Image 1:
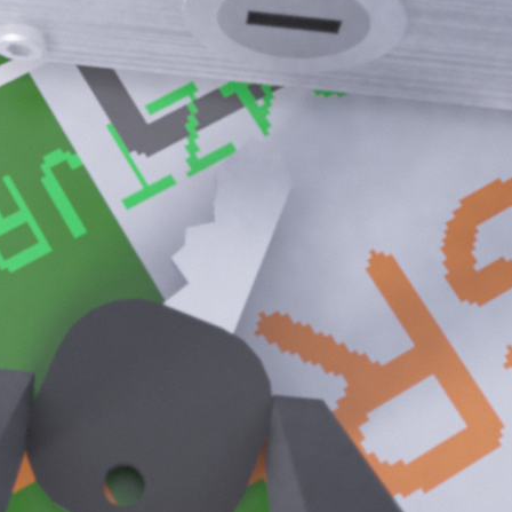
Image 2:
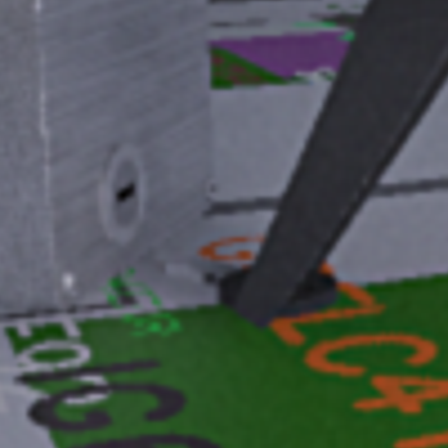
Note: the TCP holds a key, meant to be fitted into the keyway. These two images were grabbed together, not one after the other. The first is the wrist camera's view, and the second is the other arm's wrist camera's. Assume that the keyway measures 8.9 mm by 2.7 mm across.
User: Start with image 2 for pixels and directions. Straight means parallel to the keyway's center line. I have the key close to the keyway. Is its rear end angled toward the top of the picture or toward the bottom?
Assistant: Bottom
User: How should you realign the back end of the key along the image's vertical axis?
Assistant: Tilt it up
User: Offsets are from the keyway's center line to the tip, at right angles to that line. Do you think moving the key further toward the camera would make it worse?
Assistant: No
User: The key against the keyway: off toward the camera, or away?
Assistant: away
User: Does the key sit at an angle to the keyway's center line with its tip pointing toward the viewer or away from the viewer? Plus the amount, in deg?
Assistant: away, 15°
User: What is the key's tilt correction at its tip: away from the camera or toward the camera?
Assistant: The tip needs 15° toward the camera.
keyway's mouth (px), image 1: (293, 22)
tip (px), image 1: (263, 145)
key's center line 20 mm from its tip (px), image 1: (190, 322)
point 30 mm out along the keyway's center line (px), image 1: (272, 330)
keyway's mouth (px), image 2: (125, 193)
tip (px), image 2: (158, 260)
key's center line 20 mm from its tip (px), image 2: (235, 279)
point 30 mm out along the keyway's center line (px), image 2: (261, 200)
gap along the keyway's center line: 7 mm
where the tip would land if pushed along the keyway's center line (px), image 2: (127, 258)
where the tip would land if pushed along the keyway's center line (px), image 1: (267, 84)
